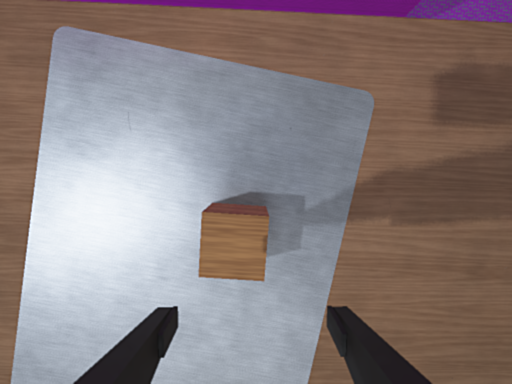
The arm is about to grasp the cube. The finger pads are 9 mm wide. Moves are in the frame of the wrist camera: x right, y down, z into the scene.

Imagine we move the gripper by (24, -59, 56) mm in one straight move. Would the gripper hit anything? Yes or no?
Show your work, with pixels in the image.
Path of the gripper's tip: (252, 315) to (290, 184)
Height above the table: 107 mm to 46 mm
Nothing is in the way.
Answer: No
